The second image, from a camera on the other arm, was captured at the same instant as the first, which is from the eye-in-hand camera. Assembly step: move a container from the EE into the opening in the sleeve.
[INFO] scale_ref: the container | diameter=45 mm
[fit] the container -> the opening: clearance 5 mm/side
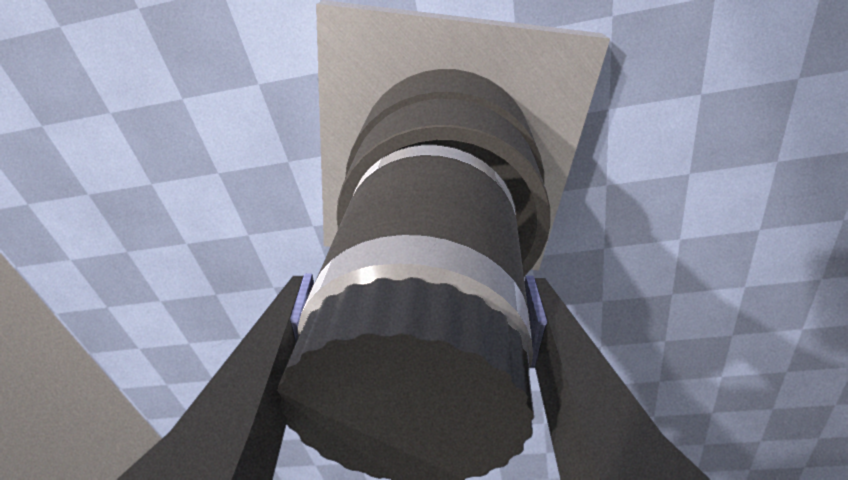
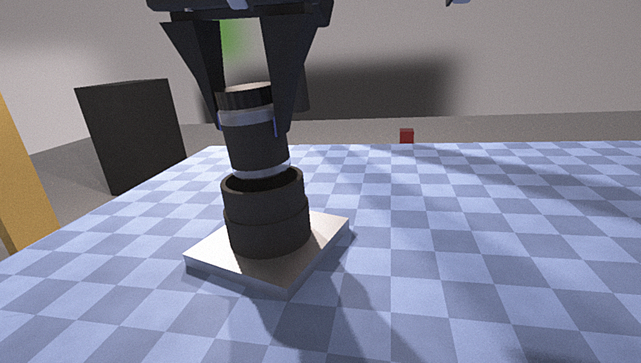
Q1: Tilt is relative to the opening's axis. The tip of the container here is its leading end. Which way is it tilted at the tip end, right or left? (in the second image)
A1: right
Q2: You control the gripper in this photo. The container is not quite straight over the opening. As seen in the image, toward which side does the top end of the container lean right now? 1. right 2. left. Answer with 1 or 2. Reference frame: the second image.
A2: 2
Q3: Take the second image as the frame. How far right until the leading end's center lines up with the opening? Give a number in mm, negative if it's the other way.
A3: -1.5
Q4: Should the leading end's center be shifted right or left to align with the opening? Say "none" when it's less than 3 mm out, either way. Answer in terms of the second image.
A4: none
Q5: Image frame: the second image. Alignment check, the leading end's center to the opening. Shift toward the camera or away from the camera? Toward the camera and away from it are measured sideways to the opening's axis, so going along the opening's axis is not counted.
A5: toward
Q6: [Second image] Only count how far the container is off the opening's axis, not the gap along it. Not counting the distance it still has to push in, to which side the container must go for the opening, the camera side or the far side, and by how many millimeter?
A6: To the camera side, 6.6 mm.
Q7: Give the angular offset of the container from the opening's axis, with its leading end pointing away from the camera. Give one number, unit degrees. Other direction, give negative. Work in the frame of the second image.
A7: 0
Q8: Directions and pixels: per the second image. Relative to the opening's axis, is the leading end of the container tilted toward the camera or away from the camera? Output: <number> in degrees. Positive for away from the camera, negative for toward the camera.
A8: 0
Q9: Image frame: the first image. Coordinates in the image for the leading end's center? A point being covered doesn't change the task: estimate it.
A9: x=432, y=217
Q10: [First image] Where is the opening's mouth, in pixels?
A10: x=442, y=228
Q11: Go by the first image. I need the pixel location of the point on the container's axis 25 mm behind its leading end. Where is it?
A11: x=424, y=276
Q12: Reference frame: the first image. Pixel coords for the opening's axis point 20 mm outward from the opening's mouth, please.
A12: x=440, y=270
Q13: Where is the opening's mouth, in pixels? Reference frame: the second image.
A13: x=262, y=177
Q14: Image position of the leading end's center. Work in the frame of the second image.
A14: x=262, y=169
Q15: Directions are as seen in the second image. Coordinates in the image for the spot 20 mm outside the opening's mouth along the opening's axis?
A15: x=258, y=152
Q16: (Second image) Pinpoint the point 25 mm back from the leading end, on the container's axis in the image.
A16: x=256, y=138
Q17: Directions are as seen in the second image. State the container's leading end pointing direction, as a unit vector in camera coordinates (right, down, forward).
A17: [0.12, 0.91, 0.40]
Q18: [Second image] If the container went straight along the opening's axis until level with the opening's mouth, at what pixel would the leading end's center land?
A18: x=263, y=174
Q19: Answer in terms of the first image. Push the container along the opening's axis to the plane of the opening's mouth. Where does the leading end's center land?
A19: x=433, y=210
